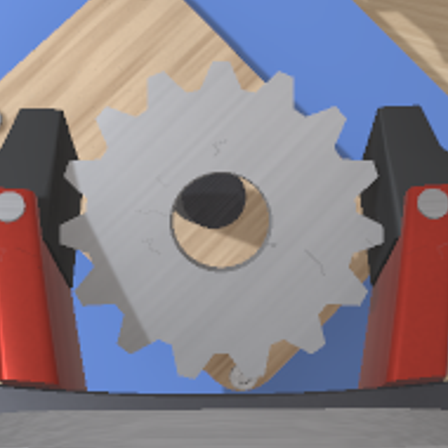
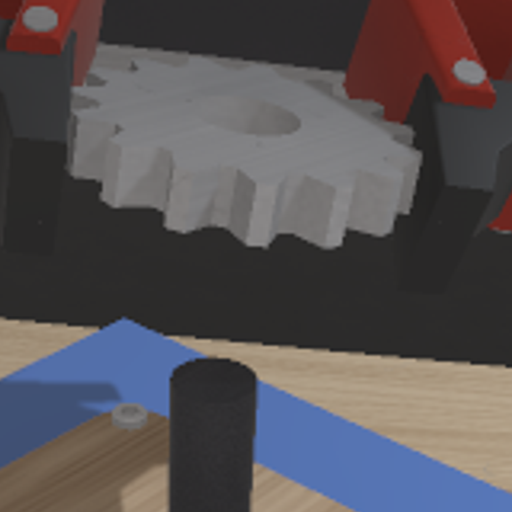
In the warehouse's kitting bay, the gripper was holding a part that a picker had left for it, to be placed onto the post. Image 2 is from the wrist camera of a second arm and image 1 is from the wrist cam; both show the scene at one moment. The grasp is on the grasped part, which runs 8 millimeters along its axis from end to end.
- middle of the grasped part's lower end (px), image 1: (221, 220)
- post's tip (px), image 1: (214, 197)
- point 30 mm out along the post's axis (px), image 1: (236, 197)
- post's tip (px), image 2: (214, 379)
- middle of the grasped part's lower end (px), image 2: (237, 170)
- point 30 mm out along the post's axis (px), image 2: (220, 188)
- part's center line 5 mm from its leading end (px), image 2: (243, 136)
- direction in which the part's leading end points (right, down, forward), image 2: [-0.13, 0.89, 0.43]
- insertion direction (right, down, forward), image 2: [-0.01, 0.90, 0.44]
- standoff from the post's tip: 31.2 mm
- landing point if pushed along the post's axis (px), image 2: (229, 366)
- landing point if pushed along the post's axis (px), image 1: (201, 215)
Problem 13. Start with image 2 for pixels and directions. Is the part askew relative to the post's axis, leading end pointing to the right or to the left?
left
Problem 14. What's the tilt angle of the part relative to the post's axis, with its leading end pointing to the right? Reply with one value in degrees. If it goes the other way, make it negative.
-7.1
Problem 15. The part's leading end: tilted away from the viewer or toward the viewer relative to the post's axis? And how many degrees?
0.7° toward
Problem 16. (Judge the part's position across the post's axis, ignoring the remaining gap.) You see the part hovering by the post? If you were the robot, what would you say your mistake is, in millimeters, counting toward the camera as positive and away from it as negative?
-3.9 mm
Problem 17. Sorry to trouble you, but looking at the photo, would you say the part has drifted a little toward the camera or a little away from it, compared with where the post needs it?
away
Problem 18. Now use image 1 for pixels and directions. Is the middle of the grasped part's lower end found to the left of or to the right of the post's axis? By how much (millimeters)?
2.6 mm left
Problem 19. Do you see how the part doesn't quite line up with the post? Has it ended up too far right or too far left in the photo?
It's ended up too far left.
